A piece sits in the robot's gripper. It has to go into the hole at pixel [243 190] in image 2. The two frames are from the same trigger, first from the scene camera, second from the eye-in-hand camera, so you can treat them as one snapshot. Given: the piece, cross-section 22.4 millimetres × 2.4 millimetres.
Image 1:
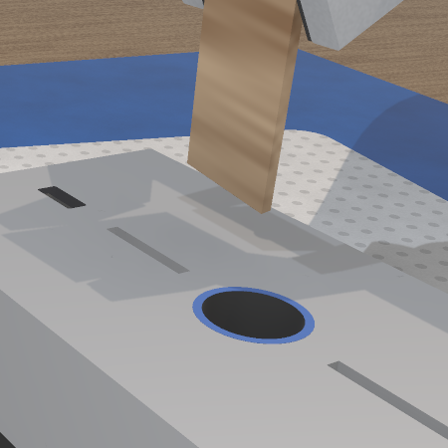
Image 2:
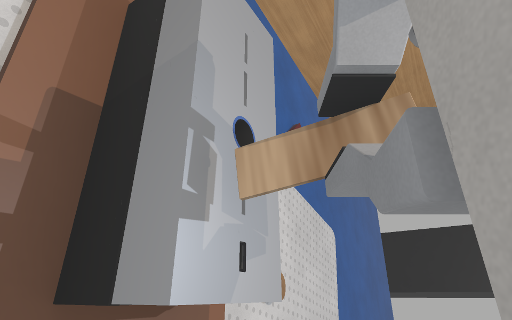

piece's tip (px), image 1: (227, 186)
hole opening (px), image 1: (146, 249)
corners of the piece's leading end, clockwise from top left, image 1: (187, 164), (195, 160), (270, 211), (261, 214)
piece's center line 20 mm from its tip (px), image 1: (239, 97)
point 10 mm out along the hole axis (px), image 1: (152, 201)
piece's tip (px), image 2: (238, 173)
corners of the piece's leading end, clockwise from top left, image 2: (234, 149), (236, 151), (241, 200), (239, 199)
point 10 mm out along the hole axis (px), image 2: (262, 187)
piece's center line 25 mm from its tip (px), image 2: (296, 156)
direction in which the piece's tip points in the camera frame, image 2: [-0.91, 0.28, 0.30]
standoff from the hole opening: 10 mm
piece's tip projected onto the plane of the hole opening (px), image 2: (218, 178)
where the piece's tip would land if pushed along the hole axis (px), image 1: (220, 232)
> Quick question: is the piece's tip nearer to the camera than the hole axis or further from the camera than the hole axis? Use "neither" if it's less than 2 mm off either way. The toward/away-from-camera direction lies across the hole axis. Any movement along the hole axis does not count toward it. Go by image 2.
nearer
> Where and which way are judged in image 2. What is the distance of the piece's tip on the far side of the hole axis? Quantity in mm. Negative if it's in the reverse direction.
-18
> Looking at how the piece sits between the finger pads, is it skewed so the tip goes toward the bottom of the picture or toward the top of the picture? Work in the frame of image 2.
down
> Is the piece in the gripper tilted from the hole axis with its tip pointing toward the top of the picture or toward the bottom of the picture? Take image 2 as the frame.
down
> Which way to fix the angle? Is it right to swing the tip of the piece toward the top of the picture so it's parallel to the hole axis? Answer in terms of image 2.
yes
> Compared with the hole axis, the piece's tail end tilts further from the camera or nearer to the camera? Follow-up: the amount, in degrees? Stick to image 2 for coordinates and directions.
11° further
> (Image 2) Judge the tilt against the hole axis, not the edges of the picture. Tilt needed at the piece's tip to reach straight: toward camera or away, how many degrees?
Away, 11°
